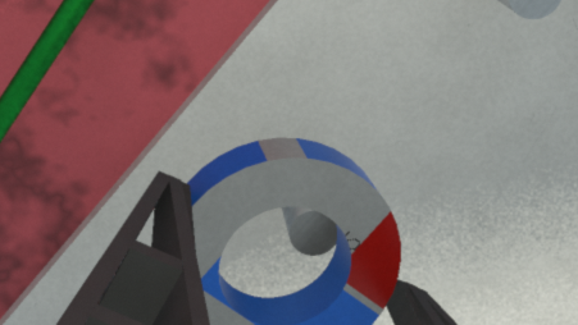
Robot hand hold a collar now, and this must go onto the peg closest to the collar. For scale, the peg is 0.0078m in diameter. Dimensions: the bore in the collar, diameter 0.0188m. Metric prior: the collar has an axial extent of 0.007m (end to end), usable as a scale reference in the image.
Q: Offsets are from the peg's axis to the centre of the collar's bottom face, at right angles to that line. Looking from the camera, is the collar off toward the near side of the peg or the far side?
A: Near side
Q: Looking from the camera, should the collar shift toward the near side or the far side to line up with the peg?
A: Far side
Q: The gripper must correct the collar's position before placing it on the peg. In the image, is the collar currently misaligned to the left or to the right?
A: To the left
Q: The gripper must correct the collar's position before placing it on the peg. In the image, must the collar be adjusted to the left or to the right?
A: To the right
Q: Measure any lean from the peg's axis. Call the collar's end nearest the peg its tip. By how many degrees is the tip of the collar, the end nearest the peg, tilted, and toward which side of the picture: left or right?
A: 5.4° to the left
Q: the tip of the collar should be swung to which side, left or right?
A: right
